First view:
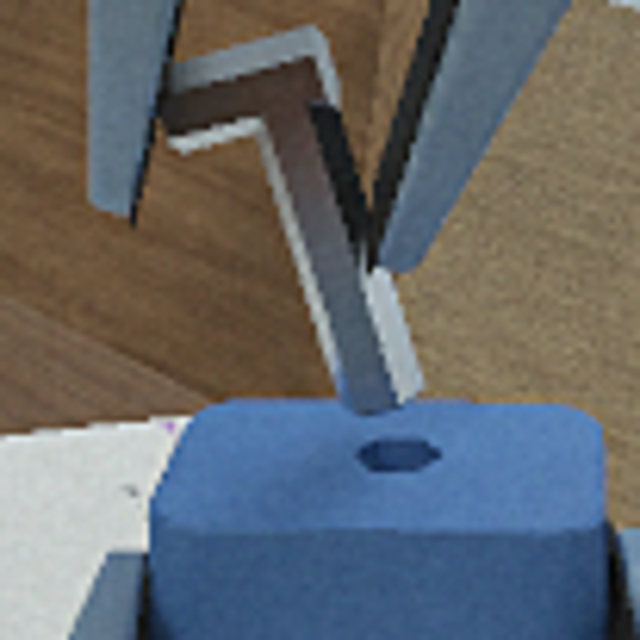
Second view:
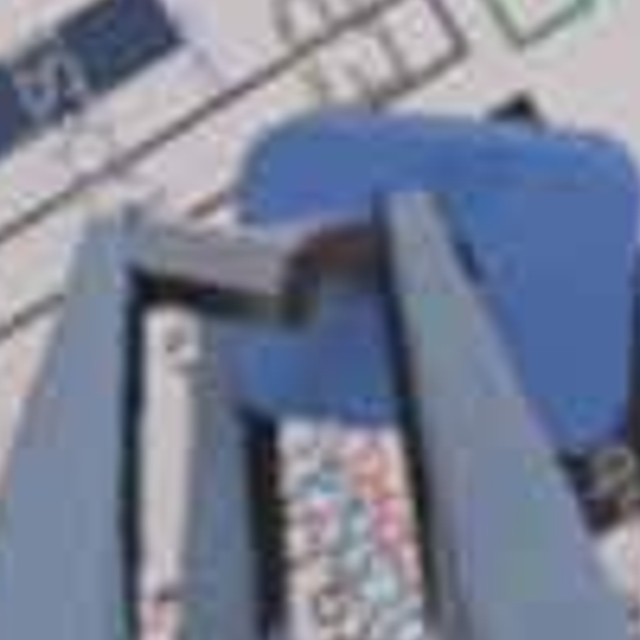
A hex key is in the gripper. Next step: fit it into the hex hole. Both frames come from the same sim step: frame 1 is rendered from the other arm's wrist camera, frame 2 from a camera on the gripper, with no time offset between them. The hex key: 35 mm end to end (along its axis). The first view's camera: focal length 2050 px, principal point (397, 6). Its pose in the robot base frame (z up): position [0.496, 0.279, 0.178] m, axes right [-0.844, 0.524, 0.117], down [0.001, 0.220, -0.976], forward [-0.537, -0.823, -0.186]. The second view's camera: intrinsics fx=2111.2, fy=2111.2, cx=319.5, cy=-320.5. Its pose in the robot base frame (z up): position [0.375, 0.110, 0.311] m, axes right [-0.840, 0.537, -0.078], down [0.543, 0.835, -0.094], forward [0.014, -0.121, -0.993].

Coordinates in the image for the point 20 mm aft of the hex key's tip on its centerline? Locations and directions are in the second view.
(320, 261)
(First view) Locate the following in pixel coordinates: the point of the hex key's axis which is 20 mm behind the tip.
(319, 194)
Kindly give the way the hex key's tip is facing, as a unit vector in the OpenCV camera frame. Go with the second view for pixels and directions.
[0.47, 0.11, 0.88]
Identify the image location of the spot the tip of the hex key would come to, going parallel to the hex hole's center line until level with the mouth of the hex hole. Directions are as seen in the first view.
(385, 435)
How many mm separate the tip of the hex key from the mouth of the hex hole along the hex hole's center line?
3.3 mm
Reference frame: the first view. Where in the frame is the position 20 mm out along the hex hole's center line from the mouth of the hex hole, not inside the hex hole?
(393, 236)
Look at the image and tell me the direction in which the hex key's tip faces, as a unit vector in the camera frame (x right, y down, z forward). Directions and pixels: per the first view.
[0.29, 0.95, 0.15]
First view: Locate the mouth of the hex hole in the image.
(397, 454)
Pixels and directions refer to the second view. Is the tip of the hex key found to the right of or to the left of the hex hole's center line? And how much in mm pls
1.2 mm left
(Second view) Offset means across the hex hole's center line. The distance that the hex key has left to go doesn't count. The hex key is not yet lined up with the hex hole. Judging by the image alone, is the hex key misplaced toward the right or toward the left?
Toward the left
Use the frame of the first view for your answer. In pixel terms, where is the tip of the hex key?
(384, 401)
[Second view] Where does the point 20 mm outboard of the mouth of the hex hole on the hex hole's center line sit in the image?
(401, 315)
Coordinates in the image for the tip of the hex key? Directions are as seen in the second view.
(419, 233)
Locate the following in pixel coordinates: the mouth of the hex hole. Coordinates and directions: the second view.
(438, 272)
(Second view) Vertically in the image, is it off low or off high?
High
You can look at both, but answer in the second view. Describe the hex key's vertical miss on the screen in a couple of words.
Too far up
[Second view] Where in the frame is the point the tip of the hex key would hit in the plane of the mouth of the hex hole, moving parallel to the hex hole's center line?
(425, 227)
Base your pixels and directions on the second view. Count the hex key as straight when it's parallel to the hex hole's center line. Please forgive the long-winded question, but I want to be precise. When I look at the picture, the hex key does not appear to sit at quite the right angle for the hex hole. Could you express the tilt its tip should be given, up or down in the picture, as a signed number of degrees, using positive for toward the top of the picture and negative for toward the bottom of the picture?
+1.8°
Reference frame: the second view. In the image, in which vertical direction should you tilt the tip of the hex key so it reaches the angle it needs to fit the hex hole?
Up
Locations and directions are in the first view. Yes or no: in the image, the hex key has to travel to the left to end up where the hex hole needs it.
No
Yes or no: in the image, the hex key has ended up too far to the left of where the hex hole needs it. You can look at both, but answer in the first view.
Yes
